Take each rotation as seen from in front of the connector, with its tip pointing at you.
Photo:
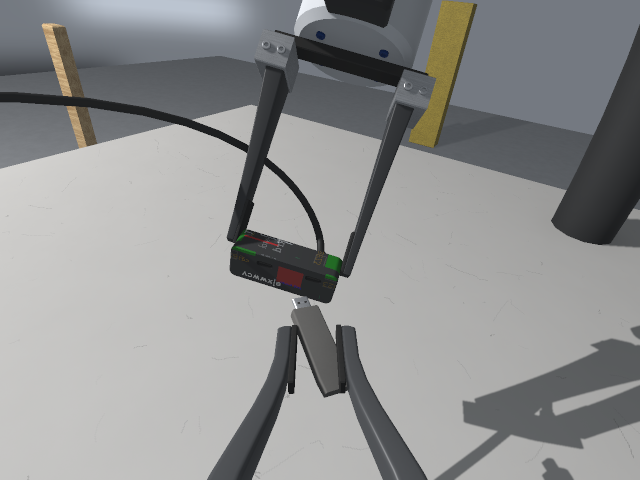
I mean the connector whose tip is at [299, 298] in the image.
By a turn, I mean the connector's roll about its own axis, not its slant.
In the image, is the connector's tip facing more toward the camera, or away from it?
away
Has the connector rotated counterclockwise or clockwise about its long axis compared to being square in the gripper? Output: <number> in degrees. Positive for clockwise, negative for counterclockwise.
-14
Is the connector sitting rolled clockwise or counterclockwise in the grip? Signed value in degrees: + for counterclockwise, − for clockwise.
+14
